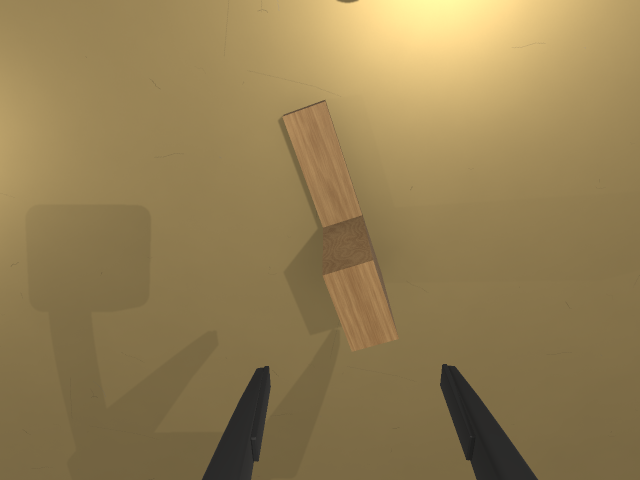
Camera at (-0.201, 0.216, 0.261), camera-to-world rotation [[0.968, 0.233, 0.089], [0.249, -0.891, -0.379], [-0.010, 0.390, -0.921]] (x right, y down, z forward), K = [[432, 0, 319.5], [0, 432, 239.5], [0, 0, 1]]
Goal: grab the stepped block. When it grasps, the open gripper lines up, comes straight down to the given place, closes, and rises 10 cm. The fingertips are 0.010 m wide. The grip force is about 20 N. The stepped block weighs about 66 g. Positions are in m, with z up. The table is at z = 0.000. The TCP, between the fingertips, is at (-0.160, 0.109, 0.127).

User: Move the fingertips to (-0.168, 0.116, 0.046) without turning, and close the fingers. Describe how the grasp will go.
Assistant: It's held firmly, and lifts cleanly.
